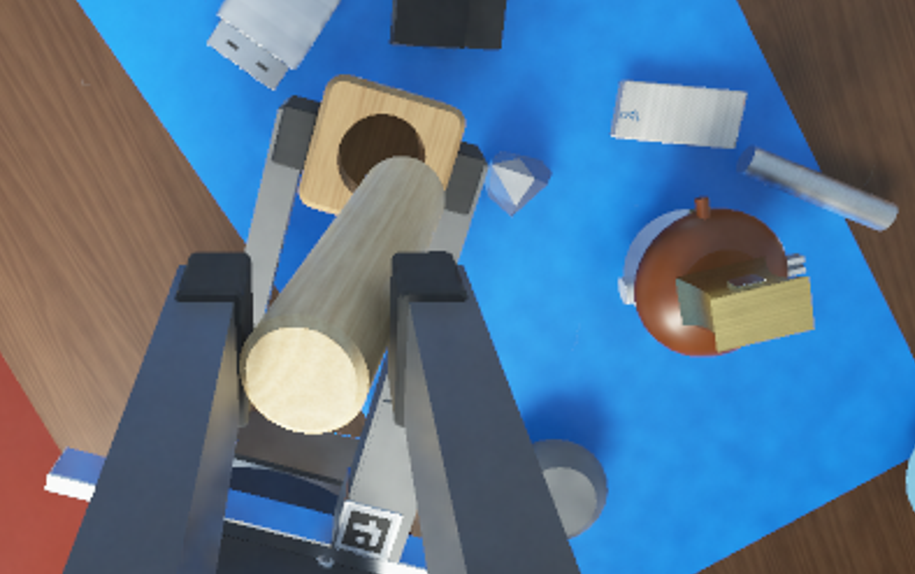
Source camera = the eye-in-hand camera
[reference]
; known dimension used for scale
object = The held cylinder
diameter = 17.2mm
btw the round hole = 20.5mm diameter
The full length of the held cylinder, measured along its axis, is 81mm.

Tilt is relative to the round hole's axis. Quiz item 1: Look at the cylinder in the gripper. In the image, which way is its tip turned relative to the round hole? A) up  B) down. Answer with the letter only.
A
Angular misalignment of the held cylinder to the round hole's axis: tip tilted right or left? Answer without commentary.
Right
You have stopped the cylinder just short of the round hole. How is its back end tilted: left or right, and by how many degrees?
Left, 12°
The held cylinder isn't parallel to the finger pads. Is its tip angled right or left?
Right
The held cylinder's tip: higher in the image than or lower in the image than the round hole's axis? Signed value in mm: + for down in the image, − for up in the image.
5
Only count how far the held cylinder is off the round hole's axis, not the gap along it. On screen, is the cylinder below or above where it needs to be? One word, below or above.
below
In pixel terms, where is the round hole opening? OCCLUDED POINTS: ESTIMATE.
[381, 159]
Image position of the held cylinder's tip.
[403, 197]
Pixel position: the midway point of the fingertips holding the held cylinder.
[321, 316]
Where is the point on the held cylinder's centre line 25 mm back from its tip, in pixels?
[380, 237]
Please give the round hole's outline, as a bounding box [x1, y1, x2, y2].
[337, 114, 425, 203]
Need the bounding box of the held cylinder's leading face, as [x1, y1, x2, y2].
[368, 161, 439, 231]
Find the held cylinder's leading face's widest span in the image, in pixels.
72
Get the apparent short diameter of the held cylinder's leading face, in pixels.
69
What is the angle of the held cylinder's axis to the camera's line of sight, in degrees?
19
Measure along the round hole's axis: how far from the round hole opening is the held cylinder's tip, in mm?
Can't tell exactly when looking along the axis: about 23 to 46 mm. A look from the side would settle it.
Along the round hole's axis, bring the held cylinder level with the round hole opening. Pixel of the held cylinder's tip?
[398, 180]
